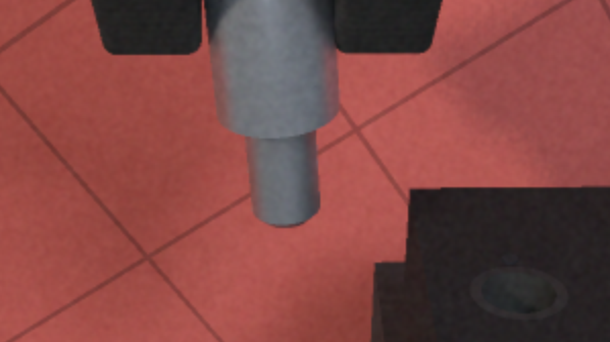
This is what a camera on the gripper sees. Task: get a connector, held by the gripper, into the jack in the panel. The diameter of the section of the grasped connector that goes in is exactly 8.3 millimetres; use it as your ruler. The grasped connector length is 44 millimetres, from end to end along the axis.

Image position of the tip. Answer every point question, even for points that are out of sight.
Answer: x=287, y=216
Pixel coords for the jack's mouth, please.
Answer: x=518, y=292
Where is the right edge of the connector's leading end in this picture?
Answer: x=310, y=215
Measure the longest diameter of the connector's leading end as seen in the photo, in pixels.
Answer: 47 px
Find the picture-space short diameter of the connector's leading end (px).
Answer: 24 px
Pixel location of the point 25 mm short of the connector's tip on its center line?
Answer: x=270, y=16
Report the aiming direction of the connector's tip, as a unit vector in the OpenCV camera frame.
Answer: [0.07, 0.78, 0.62]
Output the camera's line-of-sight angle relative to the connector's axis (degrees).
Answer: 60 degrees
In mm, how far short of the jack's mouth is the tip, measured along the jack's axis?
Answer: 6.8 mm
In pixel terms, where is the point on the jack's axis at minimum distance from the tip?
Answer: x=524, y=244
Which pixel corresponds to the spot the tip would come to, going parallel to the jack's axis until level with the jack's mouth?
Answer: x=287, y=264
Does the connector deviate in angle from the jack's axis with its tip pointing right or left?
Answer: right
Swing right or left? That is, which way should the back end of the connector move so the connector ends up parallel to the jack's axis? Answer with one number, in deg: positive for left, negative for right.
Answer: -4
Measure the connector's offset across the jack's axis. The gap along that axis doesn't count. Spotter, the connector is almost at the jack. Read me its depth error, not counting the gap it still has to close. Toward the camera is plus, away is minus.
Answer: -3.7 mm
